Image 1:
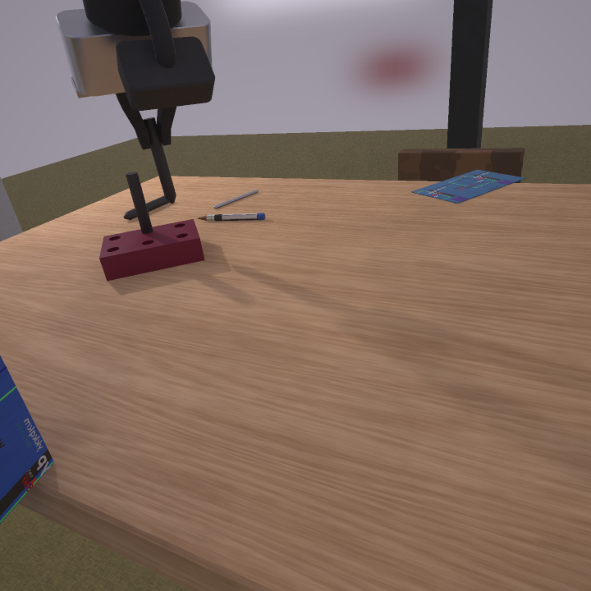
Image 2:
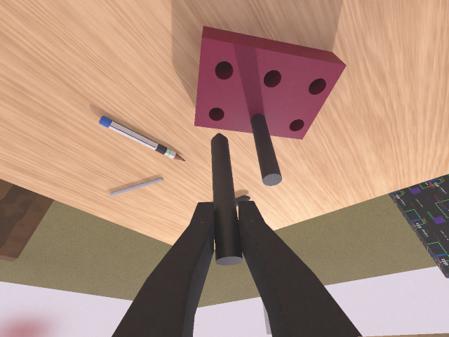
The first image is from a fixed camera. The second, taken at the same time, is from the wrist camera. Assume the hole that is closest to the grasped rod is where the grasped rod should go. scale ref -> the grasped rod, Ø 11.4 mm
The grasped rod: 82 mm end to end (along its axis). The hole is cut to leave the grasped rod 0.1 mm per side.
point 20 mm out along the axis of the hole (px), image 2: (216, 130)
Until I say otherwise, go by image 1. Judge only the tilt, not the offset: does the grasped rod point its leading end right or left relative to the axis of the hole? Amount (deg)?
2° right
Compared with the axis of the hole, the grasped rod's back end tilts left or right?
left
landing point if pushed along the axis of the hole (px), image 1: (178, 225)
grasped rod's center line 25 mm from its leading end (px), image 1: (165, 178)
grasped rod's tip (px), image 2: (219, 135)
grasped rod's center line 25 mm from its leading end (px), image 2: (221, 161)
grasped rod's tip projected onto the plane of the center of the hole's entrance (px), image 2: (218, 114)
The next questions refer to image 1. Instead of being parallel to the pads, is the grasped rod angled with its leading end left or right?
right
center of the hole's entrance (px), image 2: (216, 114)
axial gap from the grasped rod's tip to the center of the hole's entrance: 24.6 mm
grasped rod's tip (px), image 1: (172, 203)
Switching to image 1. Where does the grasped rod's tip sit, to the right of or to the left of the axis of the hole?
left
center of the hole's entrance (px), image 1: (179, 225)
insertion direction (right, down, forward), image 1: [0.11, 0.87, 0.48]
